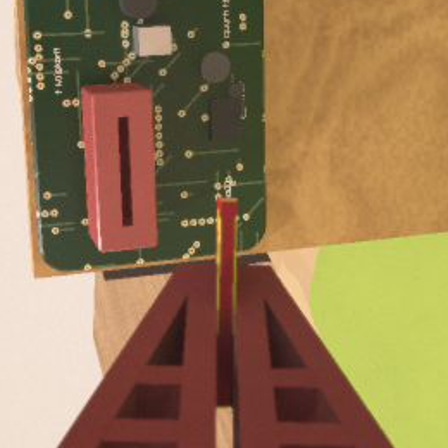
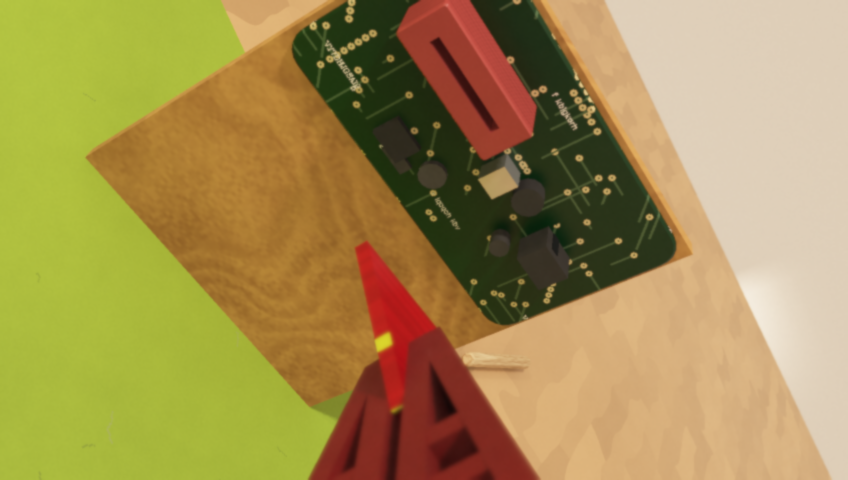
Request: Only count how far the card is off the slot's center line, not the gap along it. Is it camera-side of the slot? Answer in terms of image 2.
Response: Yes.

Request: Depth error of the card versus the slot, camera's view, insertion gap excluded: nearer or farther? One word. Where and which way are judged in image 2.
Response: nearer

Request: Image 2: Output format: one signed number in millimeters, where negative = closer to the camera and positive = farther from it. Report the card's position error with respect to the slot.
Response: -1.0

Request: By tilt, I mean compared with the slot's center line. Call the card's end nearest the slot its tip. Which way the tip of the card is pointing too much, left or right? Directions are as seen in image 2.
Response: It points too much to the left.

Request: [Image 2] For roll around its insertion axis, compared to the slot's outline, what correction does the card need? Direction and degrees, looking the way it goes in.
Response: Counterclockwise 5°
